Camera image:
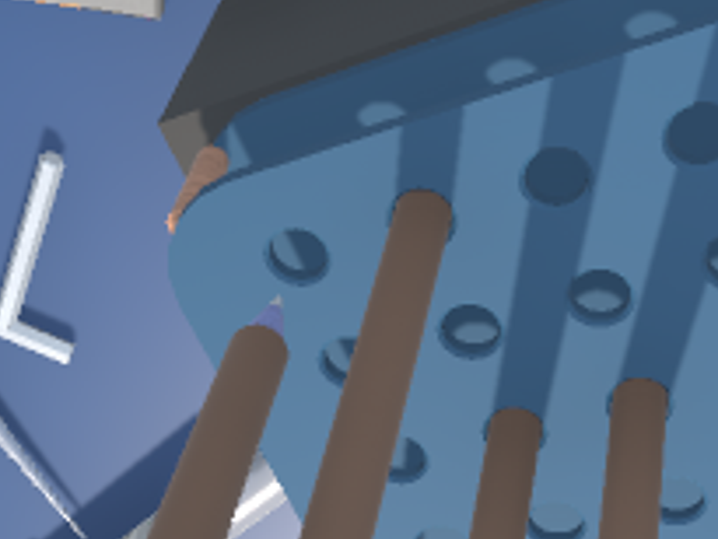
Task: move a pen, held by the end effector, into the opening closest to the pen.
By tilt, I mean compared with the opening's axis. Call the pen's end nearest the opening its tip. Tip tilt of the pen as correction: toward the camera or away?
As correction, the tip should be tilted 11.6° toward the camera.
